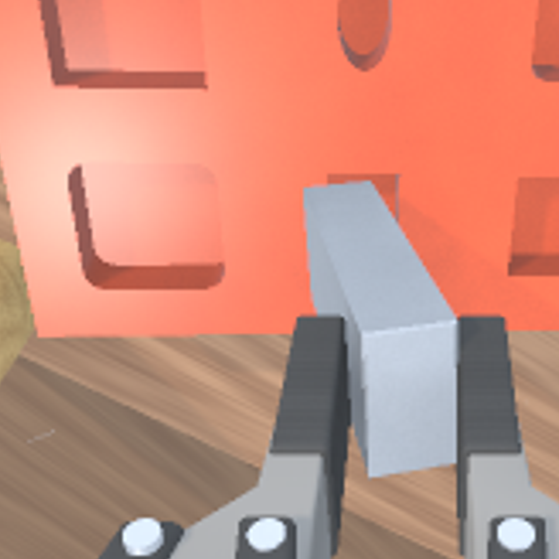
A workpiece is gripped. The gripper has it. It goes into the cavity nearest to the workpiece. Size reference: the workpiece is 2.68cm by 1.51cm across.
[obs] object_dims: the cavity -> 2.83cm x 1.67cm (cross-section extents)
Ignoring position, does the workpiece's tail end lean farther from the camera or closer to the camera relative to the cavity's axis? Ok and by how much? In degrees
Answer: closer, 6.0 degrees
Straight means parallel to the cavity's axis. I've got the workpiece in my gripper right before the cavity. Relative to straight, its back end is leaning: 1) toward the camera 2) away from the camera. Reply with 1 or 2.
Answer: 1
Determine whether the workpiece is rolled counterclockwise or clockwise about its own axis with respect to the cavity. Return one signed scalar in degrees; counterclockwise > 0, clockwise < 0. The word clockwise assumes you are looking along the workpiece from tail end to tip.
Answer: 2.7
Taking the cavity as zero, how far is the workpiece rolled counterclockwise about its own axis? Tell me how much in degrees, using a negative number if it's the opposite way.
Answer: 2.7
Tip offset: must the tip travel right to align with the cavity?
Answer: yes
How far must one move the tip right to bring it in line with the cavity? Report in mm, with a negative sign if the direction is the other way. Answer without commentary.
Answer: 5.3
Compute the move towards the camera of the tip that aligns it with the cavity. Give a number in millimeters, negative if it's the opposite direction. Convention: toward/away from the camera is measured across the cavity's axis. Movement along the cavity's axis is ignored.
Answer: -2.1
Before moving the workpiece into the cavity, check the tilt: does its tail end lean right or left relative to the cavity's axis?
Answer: right
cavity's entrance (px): (362, 228)
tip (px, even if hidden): (340, 239)
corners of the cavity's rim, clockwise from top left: (326, 173), (399, 173), (396, 279), (328, 280)
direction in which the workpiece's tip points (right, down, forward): [-0.25, -0.41, 0.88]
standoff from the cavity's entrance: 9.2 mm
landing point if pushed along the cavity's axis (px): (339, 221)
